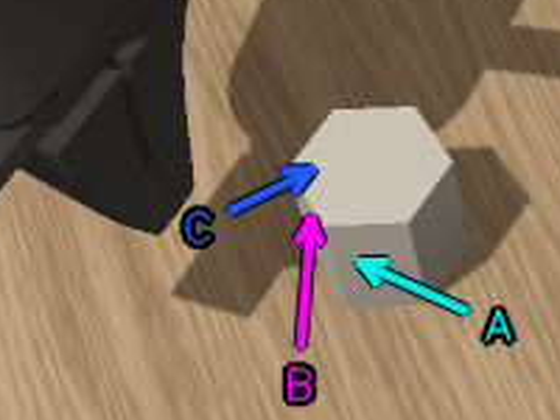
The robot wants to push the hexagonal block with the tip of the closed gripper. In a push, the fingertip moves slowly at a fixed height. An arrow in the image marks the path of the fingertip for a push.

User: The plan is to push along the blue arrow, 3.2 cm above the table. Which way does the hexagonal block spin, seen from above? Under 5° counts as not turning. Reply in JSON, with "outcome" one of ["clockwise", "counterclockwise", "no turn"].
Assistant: {"outcome": "clockwise"}

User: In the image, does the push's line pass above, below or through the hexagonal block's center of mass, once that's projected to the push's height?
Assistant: Above it

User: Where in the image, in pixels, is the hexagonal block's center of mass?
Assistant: (380, 207)

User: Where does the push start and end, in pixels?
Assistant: From (231, 210) to (311, 171)
